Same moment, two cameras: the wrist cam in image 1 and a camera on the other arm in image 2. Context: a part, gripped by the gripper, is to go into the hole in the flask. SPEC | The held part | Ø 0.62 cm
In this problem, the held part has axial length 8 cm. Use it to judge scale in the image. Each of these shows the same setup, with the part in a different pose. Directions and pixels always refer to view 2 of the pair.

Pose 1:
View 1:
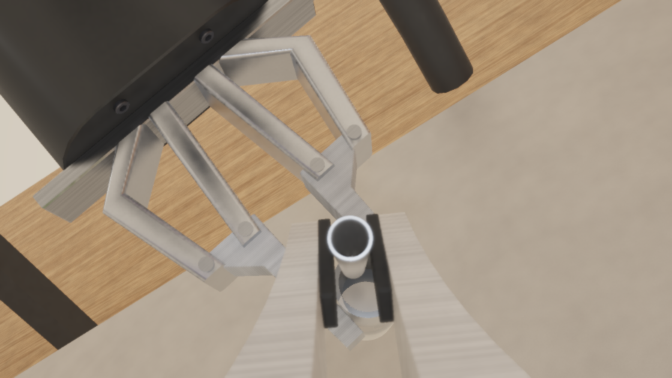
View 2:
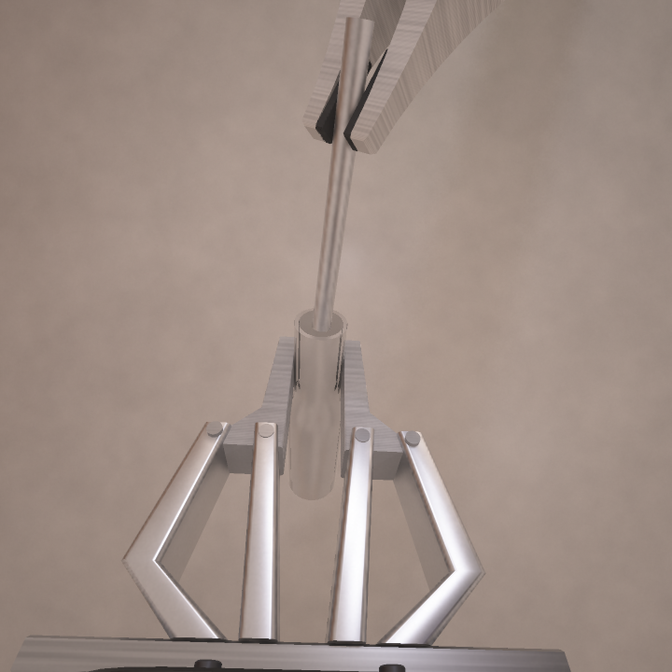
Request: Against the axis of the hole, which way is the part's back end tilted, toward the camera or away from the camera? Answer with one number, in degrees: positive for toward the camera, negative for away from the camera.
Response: -4.2
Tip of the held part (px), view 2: [321, 326]
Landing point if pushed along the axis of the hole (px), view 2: [321, 332]

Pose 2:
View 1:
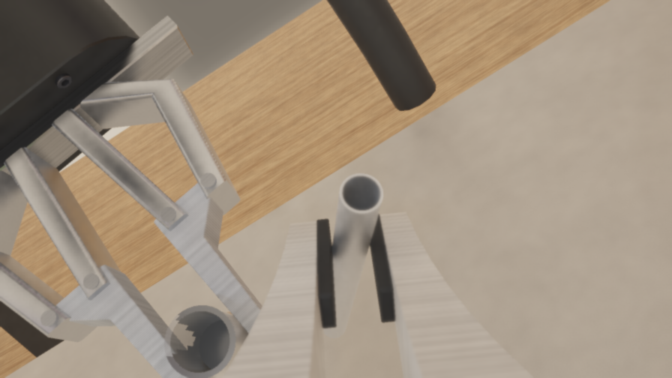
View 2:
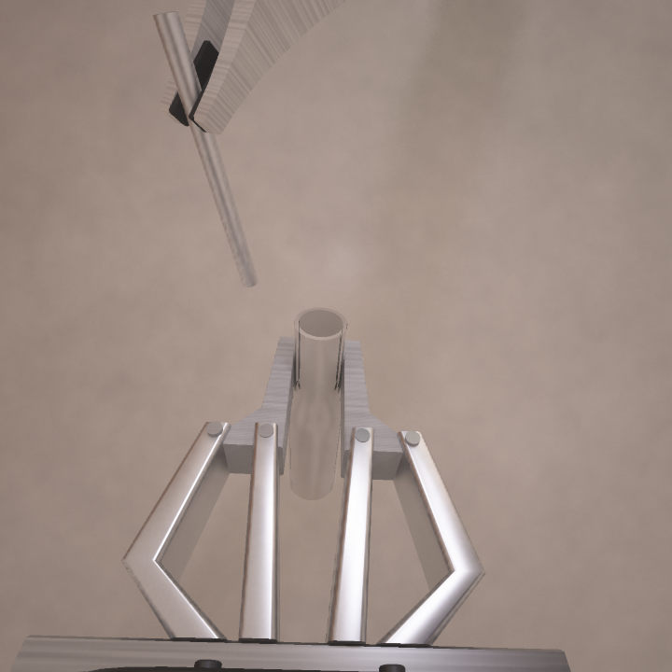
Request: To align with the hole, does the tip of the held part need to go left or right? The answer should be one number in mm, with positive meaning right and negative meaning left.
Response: 25.0
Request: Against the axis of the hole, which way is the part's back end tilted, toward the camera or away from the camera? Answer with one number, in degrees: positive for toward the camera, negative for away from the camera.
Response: 2.3
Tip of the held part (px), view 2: [250, 282]
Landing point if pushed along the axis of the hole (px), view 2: [250, 285]

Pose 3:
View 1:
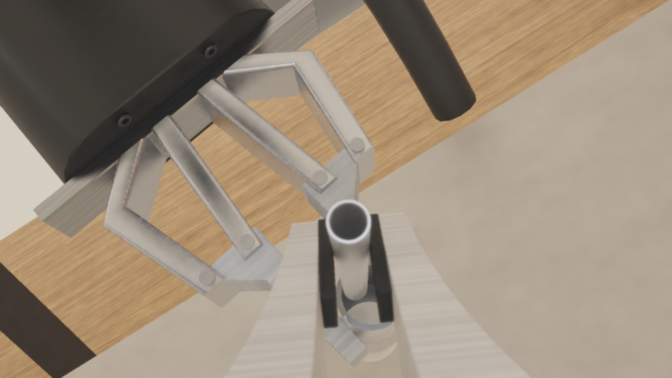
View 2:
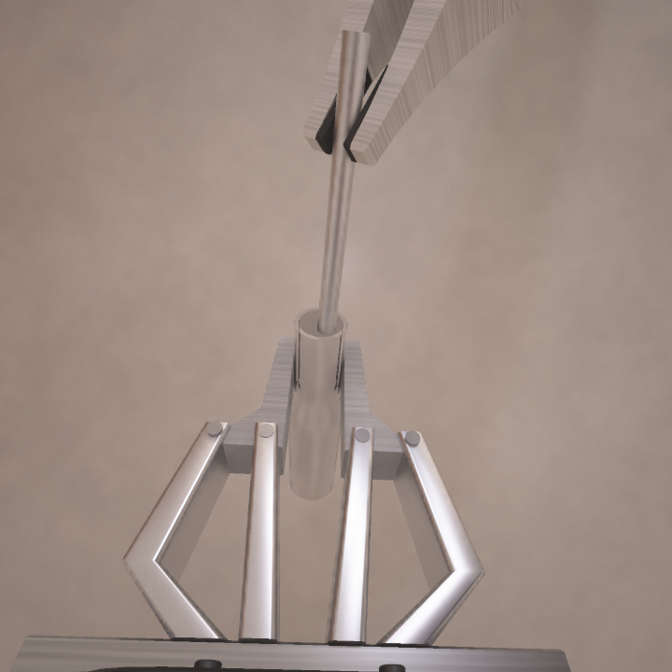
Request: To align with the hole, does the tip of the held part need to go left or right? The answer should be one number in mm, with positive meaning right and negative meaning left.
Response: -1.9
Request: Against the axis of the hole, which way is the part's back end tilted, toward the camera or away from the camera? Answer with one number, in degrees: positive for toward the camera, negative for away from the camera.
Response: -2.0
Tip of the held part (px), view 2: [326, 329]
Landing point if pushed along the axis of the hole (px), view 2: [326, 330]

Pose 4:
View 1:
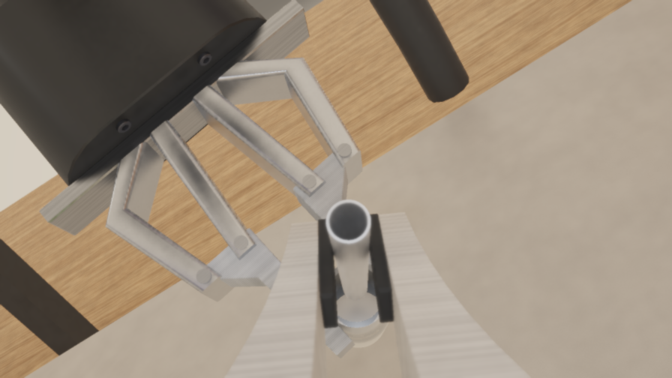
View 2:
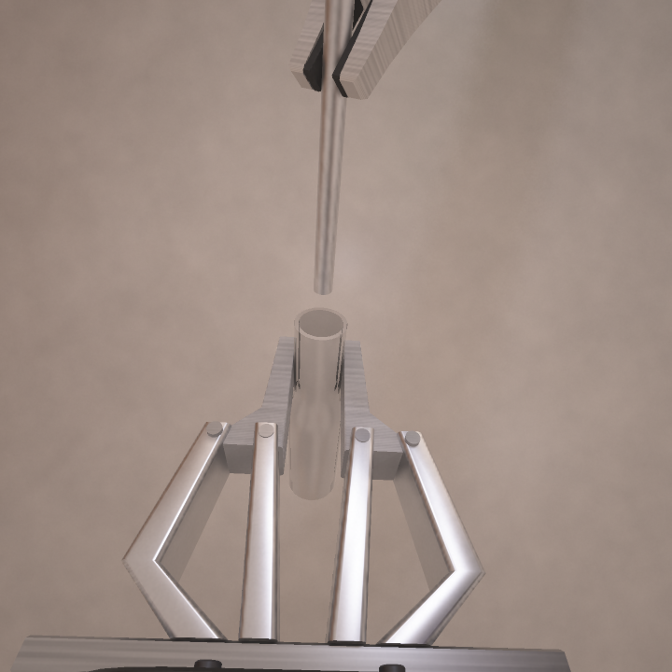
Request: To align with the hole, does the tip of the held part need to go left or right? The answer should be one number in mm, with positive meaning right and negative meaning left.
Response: 0.0
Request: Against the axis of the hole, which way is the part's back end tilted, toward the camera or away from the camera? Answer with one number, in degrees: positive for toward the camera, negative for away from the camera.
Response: 0.0
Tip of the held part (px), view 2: [322, 289]
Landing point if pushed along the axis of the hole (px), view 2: [321, 322]

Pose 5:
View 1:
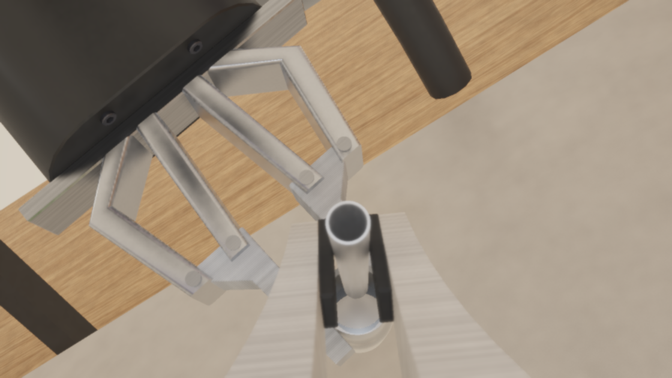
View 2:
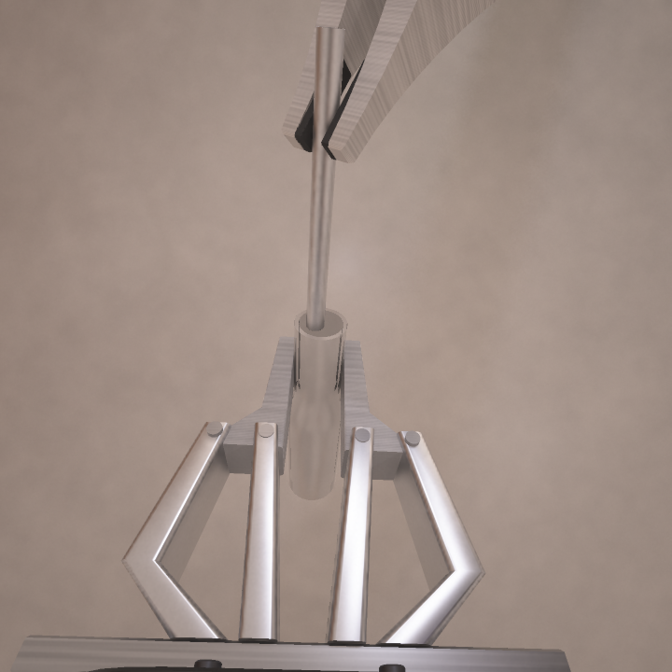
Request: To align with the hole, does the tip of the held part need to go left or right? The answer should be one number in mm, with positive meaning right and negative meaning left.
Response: 2.0
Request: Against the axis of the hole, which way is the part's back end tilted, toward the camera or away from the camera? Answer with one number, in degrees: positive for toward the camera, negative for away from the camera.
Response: -0.1
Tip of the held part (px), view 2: [315, 325]
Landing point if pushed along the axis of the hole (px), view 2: [315, 326]

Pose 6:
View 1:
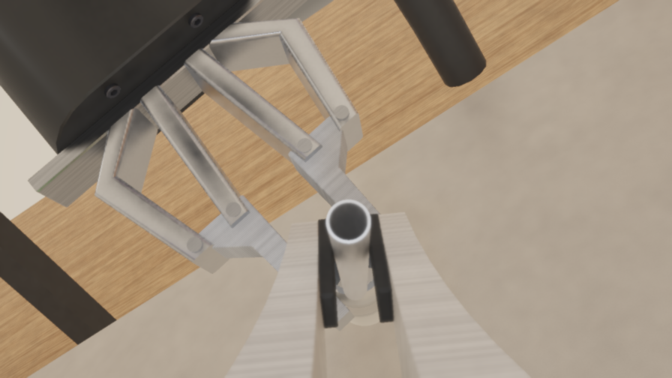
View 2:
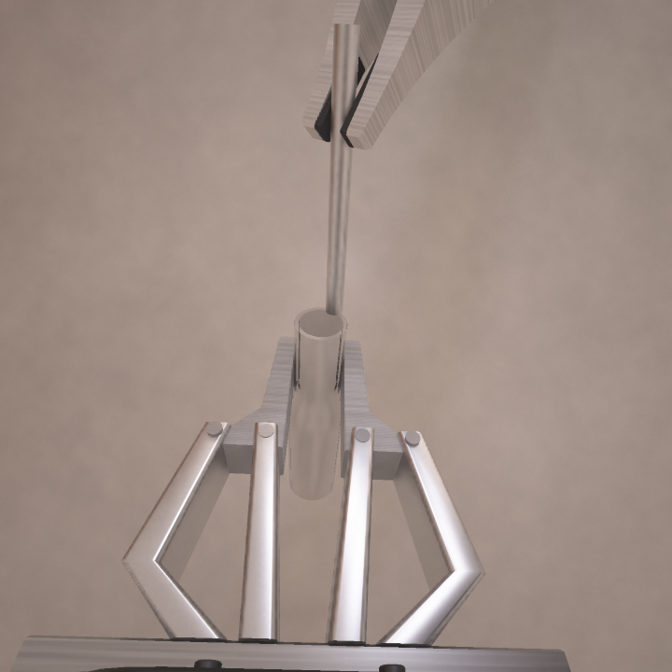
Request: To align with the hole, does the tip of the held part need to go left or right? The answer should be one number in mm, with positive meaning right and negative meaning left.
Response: -4.3
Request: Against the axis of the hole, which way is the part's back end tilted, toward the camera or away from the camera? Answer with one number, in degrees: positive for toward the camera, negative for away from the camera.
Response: -1.1
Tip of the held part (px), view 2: [334, 310]
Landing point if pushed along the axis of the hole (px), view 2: [334, 313]
